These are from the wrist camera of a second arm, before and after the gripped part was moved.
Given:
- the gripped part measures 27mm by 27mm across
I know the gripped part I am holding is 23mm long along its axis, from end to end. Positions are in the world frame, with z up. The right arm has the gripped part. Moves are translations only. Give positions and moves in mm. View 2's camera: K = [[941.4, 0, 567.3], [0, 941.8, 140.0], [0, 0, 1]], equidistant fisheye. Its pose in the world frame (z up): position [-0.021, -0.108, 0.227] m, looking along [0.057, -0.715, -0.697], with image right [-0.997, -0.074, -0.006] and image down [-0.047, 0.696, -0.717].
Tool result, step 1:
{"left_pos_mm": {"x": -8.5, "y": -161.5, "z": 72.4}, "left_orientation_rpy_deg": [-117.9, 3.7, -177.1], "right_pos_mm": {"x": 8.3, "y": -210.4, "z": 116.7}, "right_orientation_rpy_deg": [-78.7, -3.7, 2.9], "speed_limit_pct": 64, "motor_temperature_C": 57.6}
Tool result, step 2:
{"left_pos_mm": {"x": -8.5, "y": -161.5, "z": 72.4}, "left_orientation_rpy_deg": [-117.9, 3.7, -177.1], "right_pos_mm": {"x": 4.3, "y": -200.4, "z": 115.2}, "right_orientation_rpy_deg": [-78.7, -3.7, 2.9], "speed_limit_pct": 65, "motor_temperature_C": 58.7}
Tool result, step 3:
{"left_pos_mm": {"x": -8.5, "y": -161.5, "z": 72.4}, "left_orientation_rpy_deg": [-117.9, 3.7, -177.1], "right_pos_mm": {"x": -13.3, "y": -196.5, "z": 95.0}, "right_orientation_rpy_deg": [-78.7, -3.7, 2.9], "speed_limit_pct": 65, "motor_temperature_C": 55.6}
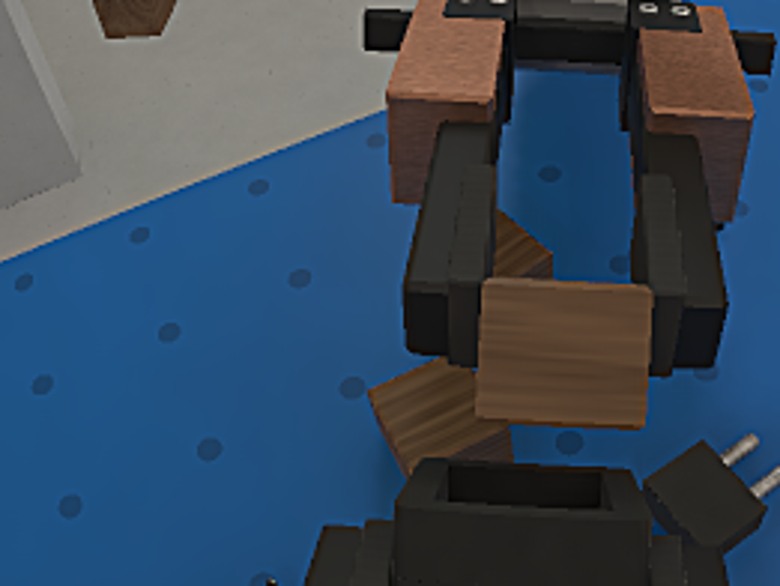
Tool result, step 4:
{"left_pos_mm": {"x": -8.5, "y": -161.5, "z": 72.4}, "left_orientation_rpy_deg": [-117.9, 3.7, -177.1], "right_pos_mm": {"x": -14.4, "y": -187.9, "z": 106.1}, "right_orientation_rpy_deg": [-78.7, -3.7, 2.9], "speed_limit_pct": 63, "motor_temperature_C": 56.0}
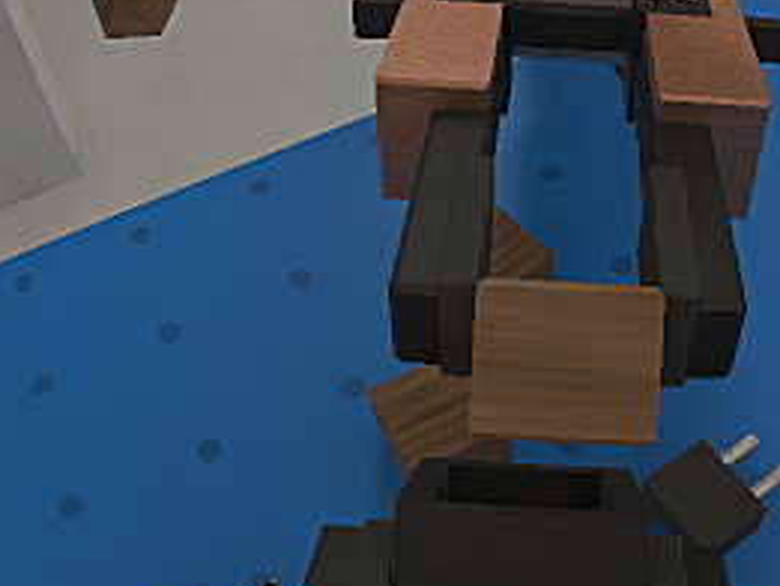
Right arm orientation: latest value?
[-78.7, -3.7, 2.9]
